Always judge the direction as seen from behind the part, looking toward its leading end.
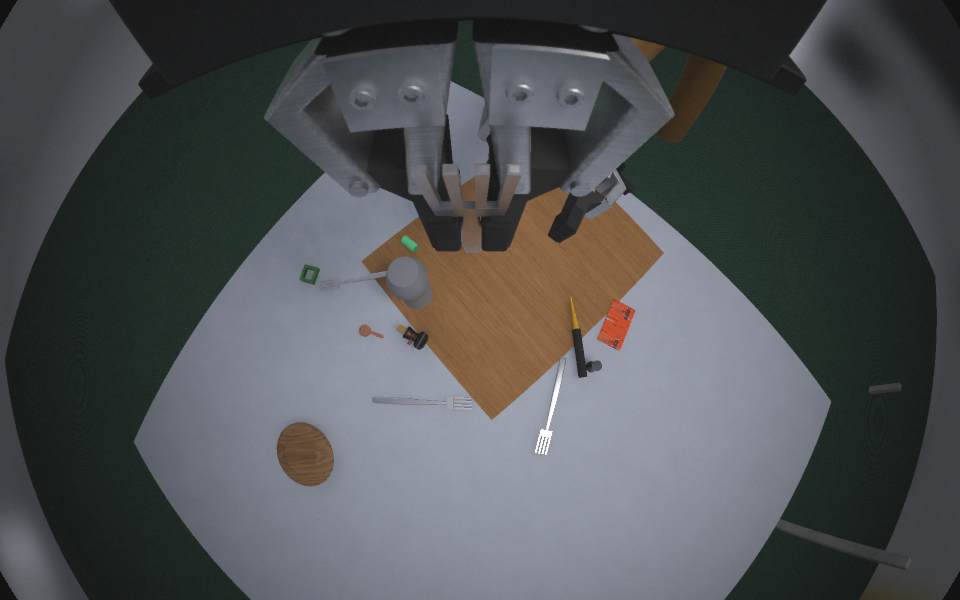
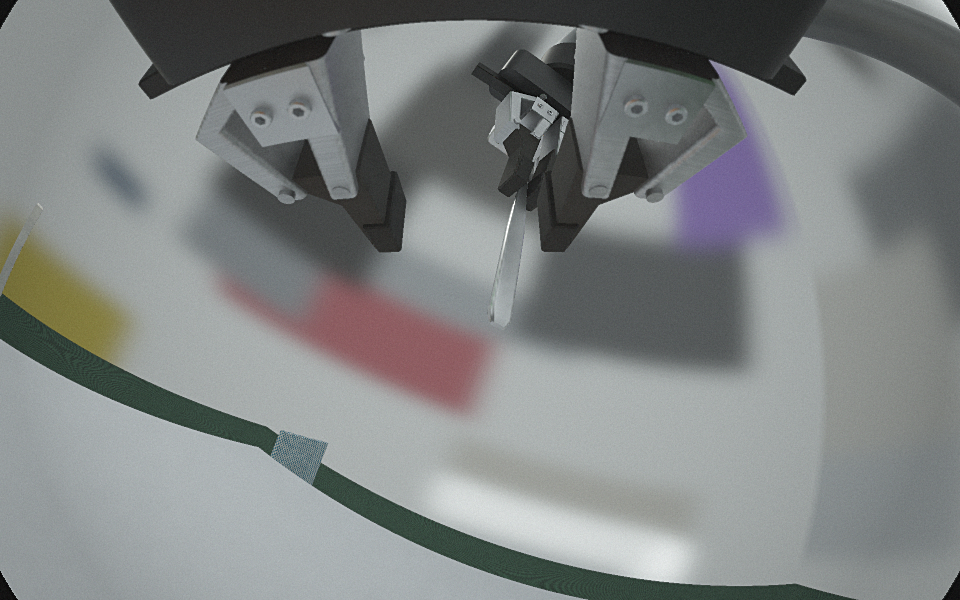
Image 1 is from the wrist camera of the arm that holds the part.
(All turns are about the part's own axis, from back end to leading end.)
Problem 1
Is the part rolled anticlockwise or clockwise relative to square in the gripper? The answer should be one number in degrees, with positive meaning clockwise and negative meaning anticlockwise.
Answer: 0
